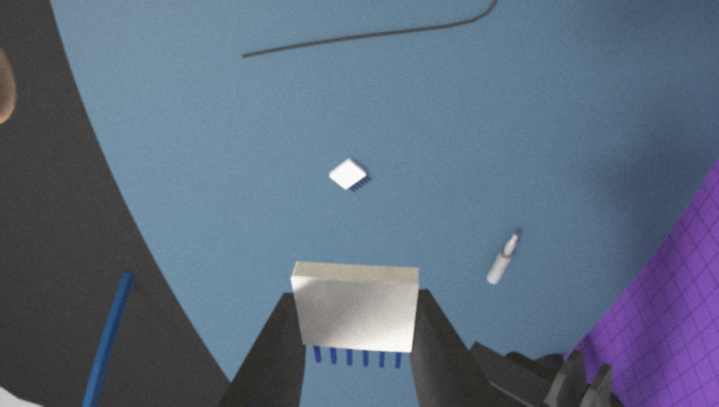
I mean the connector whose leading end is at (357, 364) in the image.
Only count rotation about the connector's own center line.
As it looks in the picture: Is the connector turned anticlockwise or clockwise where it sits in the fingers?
clockwise

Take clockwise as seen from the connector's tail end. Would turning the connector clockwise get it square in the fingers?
no

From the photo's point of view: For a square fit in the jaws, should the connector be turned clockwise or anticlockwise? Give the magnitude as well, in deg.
6.9° anticlockwise
